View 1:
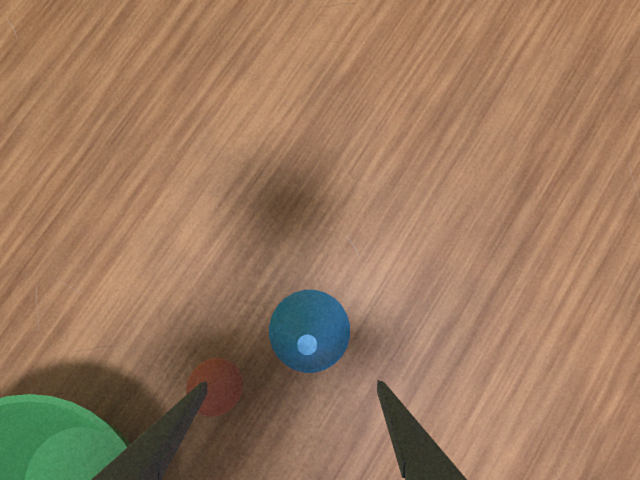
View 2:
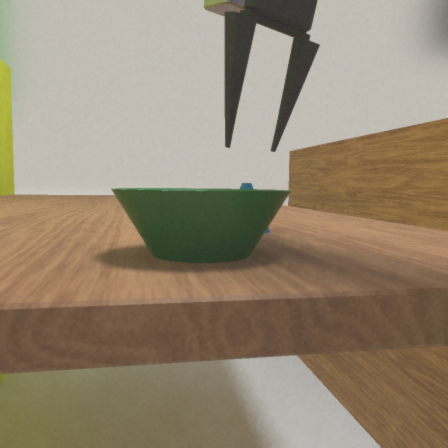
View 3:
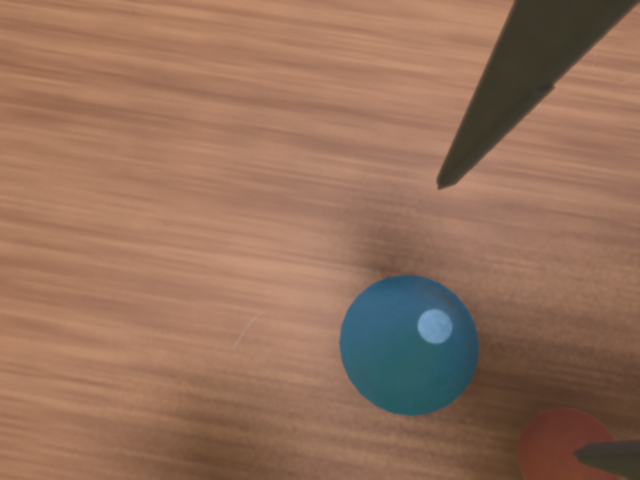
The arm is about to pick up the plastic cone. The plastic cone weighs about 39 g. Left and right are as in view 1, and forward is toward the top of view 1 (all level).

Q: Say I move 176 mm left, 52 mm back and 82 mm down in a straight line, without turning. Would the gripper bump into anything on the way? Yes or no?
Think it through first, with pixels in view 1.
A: Path of the gripper's tip: [292, 386] to [6, 437]
Height above the table: 85 mm to 3 mm
After 132 mm, a finger hits the bowl at [127, 451].
Answer: Yes
